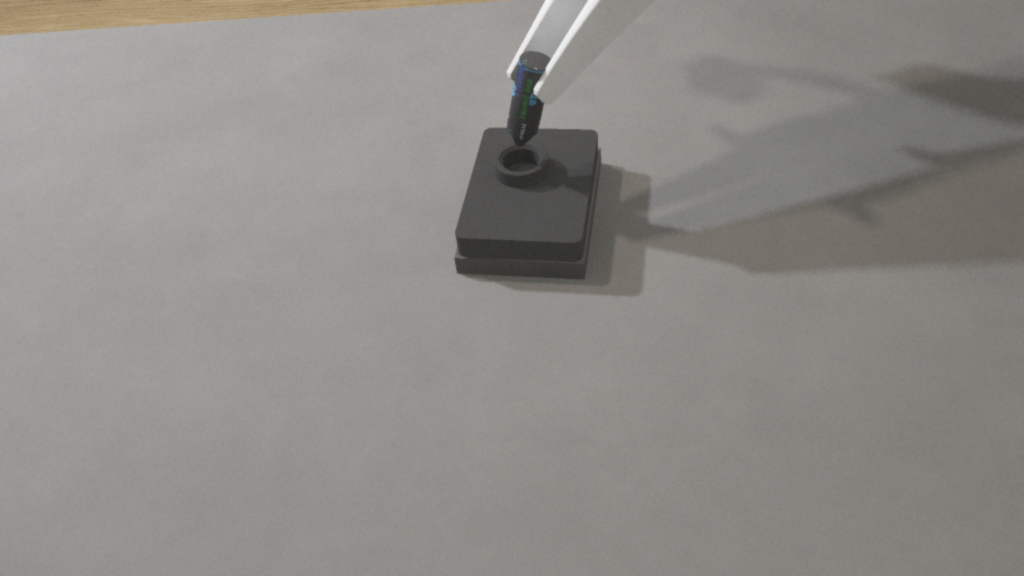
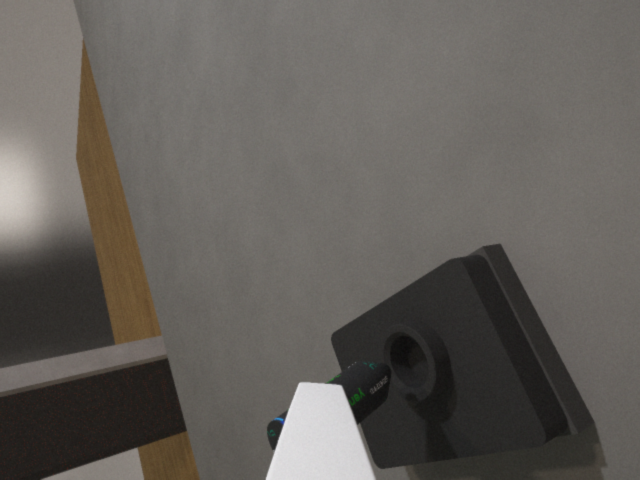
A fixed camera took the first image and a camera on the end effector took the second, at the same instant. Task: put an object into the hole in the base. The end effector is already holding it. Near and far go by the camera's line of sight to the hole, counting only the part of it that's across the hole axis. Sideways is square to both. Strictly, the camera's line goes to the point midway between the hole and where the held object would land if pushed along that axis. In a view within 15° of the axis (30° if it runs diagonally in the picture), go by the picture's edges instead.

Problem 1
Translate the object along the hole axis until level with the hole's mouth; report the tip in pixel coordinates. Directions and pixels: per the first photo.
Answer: [520, 158]
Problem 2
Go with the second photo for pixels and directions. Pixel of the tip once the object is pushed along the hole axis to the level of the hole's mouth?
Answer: [404, 363]
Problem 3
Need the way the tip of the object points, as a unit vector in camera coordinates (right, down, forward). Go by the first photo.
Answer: [-0.15, 0.70, 0.69]
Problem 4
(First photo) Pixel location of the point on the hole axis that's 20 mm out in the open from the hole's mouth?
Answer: [518, 128]
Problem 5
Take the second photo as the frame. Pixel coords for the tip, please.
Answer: [385, 369]
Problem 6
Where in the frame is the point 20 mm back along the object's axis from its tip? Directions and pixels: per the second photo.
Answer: [352, 394]
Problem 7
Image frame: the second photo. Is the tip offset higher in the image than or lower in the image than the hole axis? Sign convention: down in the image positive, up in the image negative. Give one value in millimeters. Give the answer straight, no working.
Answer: 0
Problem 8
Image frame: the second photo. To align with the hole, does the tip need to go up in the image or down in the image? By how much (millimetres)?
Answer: 0 mm
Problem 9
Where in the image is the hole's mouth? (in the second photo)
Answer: [404, 363]
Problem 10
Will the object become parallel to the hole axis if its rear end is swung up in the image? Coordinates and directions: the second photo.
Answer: yes
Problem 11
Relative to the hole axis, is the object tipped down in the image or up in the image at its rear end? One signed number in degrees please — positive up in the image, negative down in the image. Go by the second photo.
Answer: -13
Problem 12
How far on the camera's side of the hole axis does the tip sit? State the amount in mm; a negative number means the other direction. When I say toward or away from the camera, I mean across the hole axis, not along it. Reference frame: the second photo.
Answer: 0
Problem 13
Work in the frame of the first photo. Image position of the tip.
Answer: [519, 143]
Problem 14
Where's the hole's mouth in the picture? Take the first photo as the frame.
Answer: [520, 157]
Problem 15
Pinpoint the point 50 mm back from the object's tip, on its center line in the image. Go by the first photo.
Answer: [534, 65]
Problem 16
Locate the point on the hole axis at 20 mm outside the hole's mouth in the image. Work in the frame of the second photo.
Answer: [367, 375]
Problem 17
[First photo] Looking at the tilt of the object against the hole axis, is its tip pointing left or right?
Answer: left
